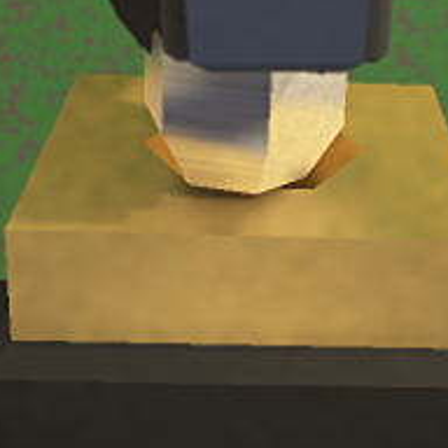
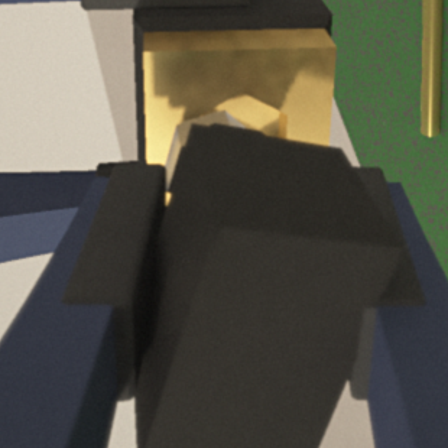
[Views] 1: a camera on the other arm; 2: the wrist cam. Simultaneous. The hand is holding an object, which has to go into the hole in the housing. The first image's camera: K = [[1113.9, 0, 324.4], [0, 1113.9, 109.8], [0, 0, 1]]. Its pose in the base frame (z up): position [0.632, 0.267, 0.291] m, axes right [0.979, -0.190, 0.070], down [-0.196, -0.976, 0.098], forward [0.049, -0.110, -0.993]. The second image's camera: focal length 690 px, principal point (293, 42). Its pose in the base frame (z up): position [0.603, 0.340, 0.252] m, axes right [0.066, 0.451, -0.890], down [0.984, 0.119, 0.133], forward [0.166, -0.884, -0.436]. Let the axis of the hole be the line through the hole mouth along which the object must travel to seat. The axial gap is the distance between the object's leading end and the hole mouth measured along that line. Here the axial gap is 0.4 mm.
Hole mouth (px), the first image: (254, 145)
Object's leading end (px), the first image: (240, 168)
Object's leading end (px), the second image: (207, 139)
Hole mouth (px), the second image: (240, 141)
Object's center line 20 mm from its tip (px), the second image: (233, 233)
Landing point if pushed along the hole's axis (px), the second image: (207, 137)
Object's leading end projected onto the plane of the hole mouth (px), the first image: (240, 174)
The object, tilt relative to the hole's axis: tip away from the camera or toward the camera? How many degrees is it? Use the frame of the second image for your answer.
1 deg toward
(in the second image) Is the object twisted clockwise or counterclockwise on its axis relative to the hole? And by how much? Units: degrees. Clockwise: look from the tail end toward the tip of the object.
15 deg clockwise
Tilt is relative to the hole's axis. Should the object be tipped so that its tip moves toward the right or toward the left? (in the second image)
Its tip should move toward the right.
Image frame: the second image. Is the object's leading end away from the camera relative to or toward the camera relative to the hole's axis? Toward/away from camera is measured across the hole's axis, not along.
Toward
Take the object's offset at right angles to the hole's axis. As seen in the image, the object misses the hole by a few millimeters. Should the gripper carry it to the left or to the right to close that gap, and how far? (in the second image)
To the right, 4.1 mm
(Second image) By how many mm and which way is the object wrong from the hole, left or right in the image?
4.1 mm left
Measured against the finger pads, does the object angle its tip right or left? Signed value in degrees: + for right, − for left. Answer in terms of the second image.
-12
